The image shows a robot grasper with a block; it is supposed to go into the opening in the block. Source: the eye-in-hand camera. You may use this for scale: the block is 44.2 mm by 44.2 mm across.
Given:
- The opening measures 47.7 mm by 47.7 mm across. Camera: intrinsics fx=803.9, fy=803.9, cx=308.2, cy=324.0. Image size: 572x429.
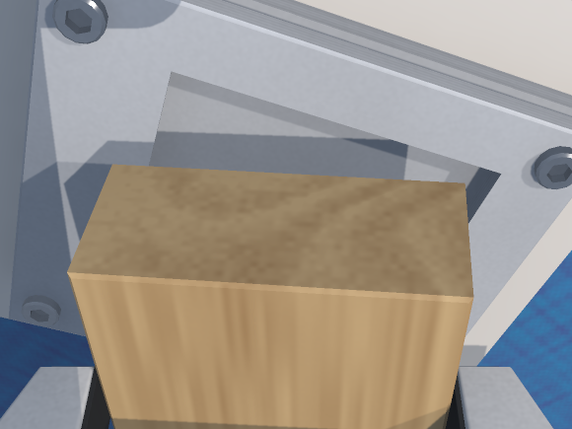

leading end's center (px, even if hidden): (289,296)
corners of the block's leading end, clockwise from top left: (117,165), (460,183), (423,397), (162,379)
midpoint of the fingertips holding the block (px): (276,383)
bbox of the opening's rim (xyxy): [115, 71, 501, 367]
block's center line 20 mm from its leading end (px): (273,406)
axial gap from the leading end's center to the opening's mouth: 12.4 mm
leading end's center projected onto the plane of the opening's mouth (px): (293,237)

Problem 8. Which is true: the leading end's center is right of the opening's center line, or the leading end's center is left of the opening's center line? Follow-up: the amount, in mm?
right, 0.4 mm

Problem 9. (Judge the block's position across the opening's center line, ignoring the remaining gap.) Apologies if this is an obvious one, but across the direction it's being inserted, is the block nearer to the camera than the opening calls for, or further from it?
nearer

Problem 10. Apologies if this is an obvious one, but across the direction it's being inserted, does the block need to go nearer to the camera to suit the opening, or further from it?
further

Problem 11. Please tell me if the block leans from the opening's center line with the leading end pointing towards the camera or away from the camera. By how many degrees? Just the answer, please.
away, 2 degrees

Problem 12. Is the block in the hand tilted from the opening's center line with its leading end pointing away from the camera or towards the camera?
away

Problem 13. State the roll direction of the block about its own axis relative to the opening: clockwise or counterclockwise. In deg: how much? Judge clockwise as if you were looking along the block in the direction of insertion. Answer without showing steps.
counterclockwise, 19 degrees

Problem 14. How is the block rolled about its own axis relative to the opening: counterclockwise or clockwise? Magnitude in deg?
counterclockwise, 19 degrees

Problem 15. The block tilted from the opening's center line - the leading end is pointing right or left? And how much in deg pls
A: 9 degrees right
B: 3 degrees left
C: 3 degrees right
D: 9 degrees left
C
